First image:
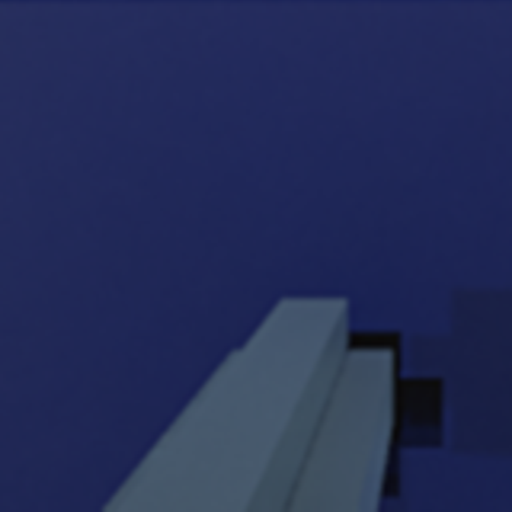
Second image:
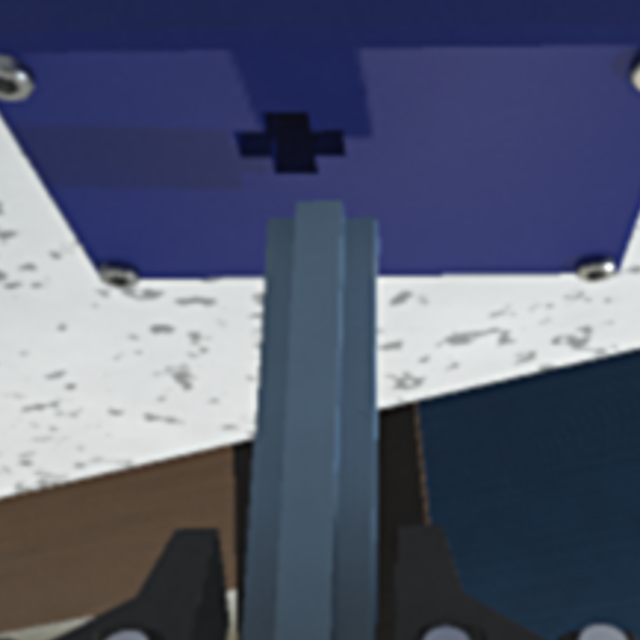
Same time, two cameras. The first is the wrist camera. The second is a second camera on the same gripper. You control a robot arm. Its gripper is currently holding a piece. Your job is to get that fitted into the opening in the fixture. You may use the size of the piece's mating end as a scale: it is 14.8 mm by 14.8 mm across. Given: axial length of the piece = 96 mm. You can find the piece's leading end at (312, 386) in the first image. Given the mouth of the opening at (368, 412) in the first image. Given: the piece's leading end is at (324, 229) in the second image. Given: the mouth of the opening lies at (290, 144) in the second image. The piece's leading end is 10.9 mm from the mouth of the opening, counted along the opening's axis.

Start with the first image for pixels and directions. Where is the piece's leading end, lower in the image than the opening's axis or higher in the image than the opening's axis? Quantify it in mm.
higher, 5 mm
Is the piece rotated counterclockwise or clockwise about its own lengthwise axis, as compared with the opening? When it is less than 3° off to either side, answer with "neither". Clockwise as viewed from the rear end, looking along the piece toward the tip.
neither
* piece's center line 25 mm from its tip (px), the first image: (270, 476)
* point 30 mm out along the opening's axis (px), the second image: (280, 340)
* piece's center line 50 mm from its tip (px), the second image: (311, 596)
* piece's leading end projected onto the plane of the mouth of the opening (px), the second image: (326, 163)
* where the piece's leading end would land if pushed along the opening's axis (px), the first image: (325, 358)
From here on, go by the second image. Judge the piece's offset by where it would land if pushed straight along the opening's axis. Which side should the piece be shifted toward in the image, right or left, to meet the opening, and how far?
Left, 5 mm
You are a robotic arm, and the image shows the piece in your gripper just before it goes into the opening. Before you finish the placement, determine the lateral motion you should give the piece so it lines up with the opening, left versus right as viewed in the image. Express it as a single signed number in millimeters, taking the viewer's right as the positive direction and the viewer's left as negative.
-5 mm
